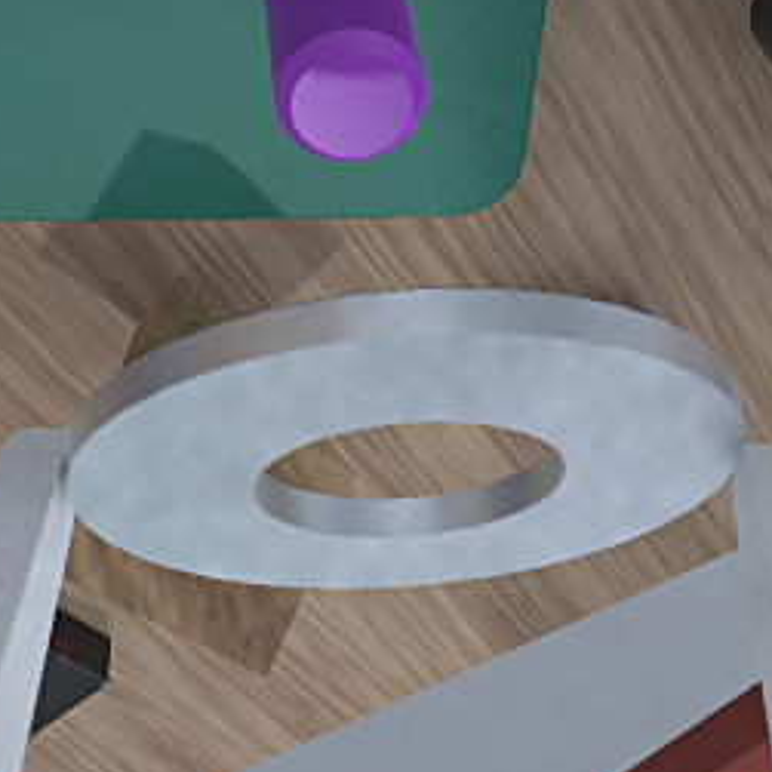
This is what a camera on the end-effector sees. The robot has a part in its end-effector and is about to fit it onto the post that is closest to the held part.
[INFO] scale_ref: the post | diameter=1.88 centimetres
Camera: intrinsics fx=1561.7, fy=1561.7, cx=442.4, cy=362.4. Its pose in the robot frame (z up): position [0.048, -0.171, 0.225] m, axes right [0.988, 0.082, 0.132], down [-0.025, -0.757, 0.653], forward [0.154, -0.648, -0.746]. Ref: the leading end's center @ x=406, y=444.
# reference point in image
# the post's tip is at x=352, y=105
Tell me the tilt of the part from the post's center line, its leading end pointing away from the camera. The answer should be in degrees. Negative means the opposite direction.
-23
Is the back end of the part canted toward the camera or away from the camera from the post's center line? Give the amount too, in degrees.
Away, 23°
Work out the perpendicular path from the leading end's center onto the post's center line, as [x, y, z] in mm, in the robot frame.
[0.0, 1.1, 0.0]
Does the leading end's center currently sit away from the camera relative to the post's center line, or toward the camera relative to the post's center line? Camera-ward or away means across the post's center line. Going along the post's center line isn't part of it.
Away
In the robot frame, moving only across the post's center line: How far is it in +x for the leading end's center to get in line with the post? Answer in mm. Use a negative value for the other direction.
0
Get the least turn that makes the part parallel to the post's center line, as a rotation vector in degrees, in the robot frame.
[-23, 0, 0]
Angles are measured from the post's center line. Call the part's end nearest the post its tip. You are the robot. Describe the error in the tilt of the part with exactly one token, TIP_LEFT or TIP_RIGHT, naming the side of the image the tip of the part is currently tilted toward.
TIP_RIGHT
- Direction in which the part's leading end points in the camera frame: [-0.08, -0.90, 0.43]
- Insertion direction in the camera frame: [-0.13, -0.65, 0.75]
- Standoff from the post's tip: 58 mm
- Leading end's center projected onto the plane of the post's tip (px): x=351, y=113
